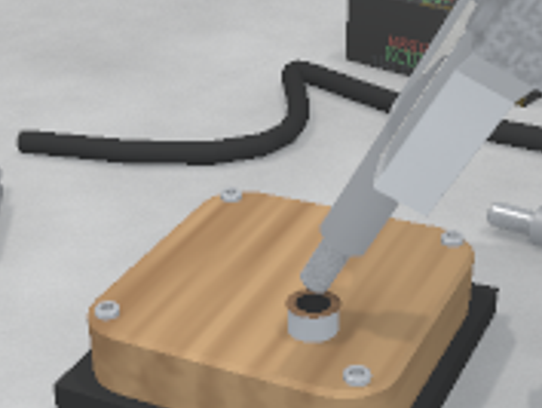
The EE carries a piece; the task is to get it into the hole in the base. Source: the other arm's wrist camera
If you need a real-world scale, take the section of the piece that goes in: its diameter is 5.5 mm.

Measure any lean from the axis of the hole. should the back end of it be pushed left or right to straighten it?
left
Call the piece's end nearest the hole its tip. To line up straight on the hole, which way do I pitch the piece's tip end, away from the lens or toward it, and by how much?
Toward the lens, 7°
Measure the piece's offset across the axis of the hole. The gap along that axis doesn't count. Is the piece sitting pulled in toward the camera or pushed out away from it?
Pushed out away from the camera, 4 mm.
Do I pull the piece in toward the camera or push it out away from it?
Pull it in toward the camera, 4 mm.
